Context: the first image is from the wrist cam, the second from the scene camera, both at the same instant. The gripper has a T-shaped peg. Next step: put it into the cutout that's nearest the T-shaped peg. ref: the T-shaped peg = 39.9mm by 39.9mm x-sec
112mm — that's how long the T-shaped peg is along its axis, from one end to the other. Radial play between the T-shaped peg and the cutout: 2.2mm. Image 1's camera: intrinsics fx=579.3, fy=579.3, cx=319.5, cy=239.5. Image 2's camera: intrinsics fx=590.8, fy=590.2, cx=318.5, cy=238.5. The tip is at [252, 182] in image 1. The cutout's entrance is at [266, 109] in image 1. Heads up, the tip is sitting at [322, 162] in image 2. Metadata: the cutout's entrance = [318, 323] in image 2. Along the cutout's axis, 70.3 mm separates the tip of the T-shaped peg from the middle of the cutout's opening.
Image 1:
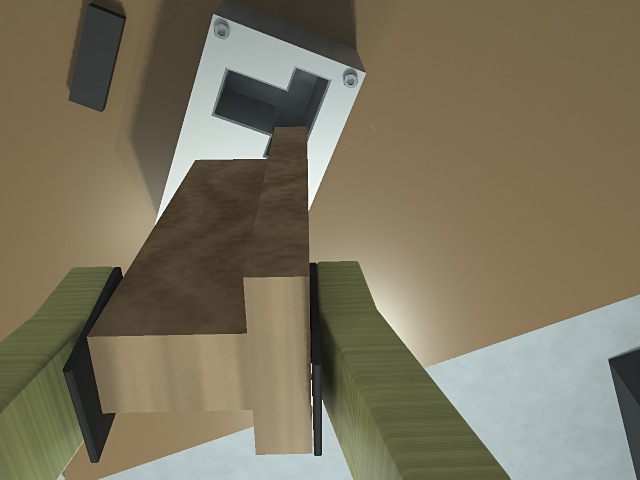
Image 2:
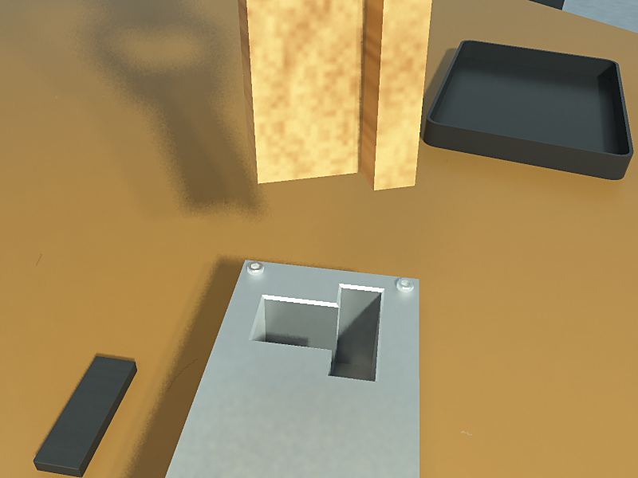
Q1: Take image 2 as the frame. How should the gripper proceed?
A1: Tilt the T-shaped peg's rear end 2° to the right and 6° toward the viewer, pivoting on its tip. Roll it 21° clockwise, as seen from its rear end. Move the T-shaped peg 5 mm away from the viewer. Then slide it straight in.
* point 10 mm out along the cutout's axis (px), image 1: [265, 116]
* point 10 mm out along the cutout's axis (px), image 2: [318, 303]
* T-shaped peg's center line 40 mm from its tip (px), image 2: [323, 15]
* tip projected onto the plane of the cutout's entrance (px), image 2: [315, 334]
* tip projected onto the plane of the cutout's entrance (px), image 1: [262, 119]
